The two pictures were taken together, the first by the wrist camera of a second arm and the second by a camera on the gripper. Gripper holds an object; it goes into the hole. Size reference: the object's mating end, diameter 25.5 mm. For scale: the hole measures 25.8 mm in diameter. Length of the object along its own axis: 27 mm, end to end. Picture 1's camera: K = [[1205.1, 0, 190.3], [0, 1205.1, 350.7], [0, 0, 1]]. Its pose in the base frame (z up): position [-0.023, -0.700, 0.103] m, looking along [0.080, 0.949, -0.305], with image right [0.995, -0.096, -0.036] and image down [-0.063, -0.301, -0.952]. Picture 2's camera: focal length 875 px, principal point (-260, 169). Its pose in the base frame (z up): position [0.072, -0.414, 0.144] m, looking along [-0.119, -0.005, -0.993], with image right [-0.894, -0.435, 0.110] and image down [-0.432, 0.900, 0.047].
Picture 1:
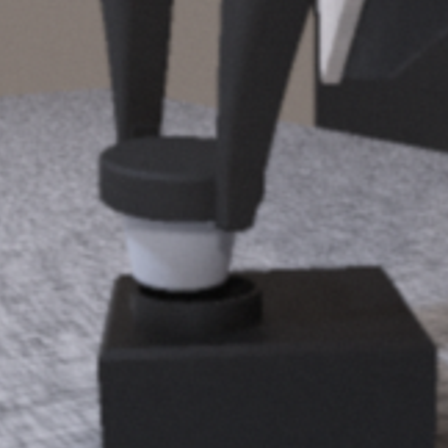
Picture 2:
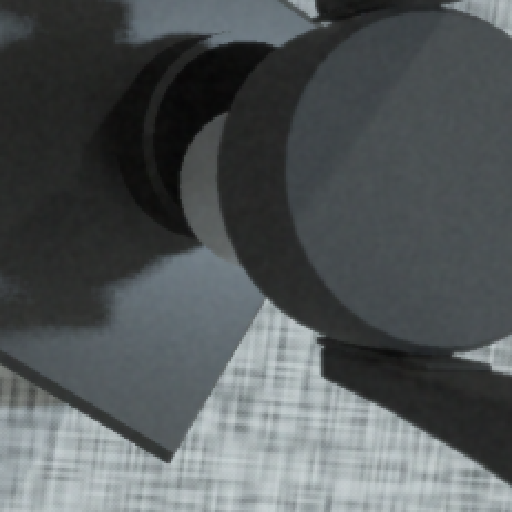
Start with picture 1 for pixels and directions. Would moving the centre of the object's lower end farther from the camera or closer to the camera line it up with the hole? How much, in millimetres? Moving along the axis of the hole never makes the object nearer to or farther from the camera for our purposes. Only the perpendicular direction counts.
5.5 mm closer

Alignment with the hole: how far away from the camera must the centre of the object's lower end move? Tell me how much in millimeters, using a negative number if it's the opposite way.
-5.5

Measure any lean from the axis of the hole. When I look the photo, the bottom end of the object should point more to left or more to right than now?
right

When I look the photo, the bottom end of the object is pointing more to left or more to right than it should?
left

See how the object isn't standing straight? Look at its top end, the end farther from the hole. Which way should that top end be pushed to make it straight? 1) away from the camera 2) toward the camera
1

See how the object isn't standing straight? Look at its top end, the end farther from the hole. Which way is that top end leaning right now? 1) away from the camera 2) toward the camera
2
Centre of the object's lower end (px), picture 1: (180, 272)
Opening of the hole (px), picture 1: (196, 287)
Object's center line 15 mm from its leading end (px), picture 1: (181, 206)
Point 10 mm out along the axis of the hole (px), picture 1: (195, 242)
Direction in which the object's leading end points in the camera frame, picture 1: [-0.01, 0.92, 0.40]
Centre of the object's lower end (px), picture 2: (255, 188)
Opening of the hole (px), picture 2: (244, 138)
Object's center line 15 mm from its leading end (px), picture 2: (347, 182)
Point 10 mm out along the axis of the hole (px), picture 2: (300, 139)
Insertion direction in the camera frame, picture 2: [-0.11, -0.05, 0.99]
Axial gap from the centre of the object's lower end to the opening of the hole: 2.1 mm
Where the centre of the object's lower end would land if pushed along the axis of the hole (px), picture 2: (244, 187)
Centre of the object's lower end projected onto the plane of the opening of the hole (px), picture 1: (181, 281)
